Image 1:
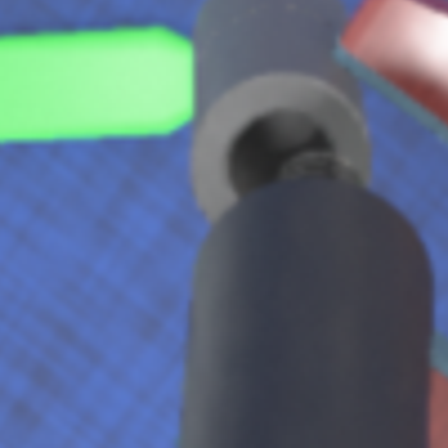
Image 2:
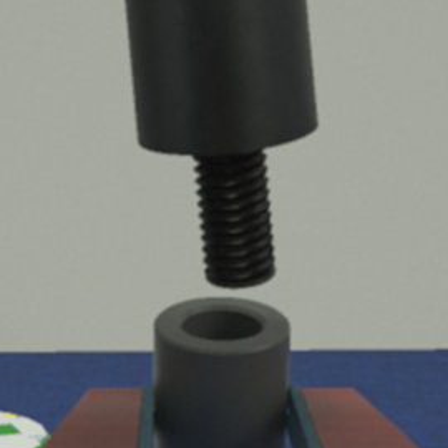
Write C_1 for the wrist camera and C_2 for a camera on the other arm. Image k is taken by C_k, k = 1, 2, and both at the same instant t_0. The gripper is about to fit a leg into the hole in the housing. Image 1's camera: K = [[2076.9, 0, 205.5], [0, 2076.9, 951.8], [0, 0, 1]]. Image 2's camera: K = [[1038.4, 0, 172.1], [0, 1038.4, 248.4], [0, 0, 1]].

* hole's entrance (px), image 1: [281, 168]
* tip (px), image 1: [318, 194]
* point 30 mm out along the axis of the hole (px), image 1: [290, 290]
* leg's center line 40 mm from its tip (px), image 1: [305, 406]
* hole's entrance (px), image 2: [221, 322]
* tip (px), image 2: [240, 276]
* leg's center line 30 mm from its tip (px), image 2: [220, 56]
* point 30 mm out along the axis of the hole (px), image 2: [225, 112]
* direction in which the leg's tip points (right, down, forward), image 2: [0.11, 0.94, 0.33]
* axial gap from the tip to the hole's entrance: 8 mm
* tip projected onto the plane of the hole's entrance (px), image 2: [239, 330]
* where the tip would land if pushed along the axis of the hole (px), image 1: [315, 164]
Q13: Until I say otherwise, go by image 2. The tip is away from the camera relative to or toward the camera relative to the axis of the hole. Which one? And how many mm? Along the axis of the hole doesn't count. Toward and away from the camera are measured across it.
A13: toward, 3 mm
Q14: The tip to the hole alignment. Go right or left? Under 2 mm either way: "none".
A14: left
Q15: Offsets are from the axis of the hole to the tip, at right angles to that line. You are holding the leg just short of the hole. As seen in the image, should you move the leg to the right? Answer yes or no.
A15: No
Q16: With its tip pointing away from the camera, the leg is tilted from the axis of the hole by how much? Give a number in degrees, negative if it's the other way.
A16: 0
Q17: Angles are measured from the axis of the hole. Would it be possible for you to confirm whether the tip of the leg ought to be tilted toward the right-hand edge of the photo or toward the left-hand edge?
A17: It ought to be tilted toward the left-hand edge.
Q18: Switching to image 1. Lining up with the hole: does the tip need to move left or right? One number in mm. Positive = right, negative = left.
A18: -4
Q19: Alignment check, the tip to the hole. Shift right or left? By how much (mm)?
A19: left, 4 mm
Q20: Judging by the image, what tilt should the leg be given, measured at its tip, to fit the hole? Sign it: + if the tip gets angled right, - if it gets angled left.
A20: -4°
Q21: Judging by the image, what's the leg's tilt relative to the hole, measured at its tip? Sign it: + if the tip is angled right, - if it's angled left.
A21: 4°
